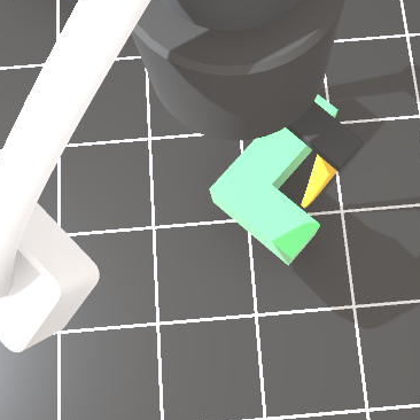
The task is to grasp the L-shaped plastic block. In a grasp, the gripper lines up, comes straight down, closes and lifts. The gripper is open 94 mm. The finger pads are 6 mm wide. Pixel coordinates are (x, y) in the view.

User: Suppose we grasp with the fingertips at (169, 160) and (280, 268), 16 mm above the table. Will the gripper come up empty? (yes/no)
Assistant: yes
